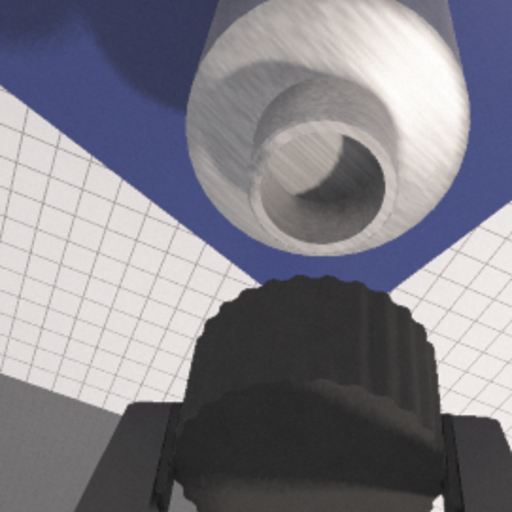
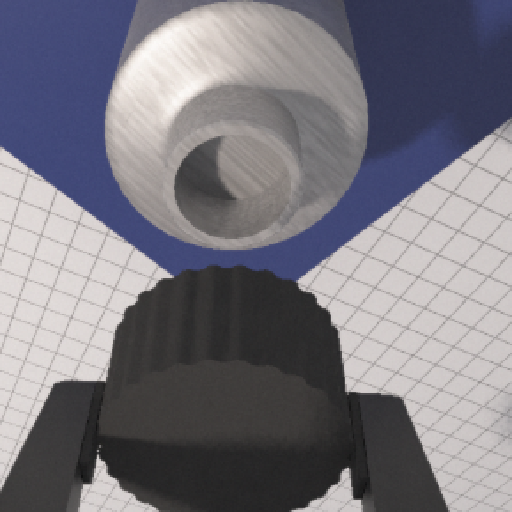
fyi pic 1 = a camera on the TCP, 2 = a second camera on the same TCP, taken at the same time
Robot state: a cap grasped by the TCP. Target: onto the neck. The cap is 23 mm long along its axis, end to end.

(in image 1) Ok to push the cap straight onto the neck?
Yes. It's lined up and straight, so guide it straight on.

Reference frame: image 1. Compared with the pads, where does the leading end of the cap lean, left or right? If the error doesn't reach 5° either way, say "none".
none

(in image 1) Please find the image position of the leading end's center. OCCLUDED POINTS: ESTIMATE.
x=312, y=373

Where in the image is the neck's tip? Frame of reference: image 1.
x=321, y=191

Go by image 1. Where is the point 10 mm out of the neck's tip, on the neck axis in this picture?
x=320, y=215

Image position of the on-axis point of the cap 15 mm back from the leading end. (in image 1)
x=308, y=437

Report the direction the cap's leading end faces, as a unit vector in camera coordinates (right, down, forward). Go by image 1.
[0.11, -0.73, 0.67]

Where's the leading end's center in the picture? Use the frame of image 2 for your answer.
x=225, y=357

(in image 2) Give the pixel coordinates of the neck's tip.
x=231, y=189

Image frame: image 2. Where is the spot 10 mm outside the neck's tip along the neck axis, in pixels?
x=231, y=212

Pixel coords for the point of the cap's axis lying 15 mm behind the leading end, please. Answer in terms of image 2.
x=223, y=416

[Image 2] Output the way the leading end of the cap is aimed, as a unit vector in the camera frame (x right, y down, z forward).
[0.08, -0.72, 0.69]

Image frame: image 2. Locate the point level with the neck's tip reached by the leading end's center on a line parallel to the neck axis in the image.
x=231, y=188

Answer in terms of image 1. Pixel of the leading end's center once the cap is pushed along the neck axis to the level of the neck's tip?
x=322, y=192

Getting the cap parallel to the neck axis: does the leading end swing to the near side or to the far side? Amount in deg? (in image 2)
0°
